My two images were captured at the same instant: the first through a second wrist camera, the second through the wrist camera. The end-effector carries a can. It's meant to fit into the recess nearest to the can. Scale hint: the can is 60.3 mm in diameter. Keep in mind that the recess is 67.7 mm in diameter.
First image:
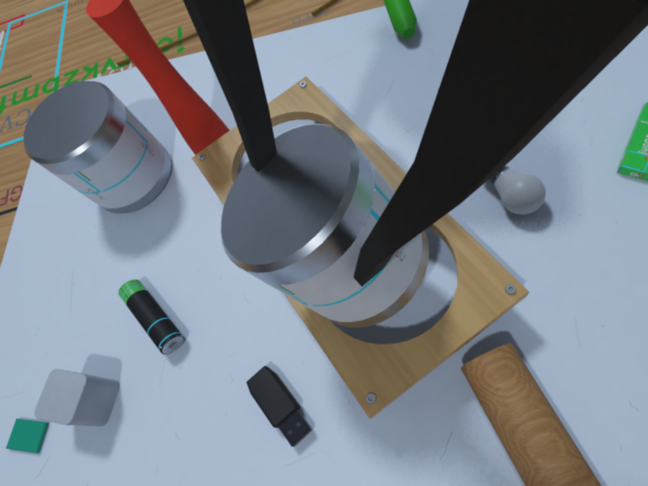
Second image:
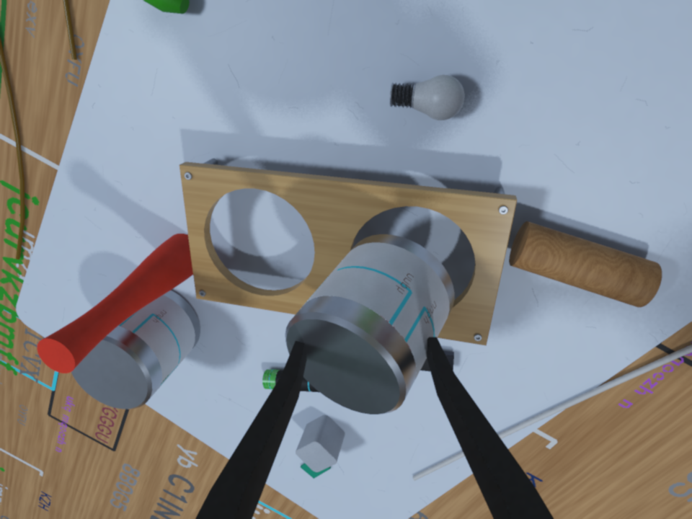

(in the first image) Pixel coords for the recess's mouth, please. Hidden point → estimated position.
[383, 271]
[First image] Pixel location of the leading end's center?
[367, 264]
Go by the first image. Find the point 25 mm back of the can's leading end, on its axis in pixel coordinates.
[338, 240]
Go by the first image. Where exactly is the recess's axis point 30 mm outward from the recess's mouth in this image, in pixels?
[374, 247]
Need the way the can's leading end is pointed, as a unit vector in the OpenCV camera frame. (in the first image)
[0.54, 0.44, 0.72]
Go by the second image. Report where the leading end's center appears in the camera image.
[400, 280]
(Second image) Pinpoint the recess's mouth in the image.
[410, 265]
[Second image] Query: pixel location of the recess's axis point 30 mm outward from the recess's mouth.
[404, 293]
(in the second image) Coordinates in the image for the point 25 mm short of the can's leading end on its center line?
[379, 311]
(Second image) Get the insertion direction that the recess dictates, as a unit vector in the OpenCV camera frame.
[0.23, -0.43, 0.87]
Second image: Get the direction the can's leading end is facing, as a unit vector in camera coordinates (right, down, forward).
[0.49, -0.56, 0.67]
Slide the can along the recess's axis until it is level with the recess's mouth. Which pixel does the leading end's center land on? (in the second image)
[402, 272]
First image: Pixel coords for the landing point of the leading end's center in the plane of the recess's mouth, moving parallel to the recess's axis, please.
[370, 271]
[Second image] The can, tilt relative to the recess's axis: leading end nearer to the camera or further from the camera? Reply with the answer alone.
nearer
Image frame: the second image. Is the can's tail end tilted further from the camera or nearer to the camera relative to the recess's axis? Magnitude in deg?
15° further
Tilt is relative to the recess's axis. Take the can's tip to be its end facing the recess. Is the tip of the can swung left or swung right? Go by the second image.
It's swung right.
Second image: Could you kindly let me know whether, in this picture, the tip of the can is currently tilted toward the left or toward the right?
The tip is tilted toward the right.
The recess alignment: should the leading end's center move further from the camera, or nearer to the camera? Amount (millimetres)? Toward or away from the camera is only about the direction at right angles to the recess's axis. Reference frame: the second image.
5.1 mm nearer
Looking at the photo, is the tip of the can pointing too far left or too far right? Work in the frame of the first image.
It's pointing too far right.
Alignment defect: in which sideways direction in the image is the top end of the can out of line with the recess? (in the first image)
Left
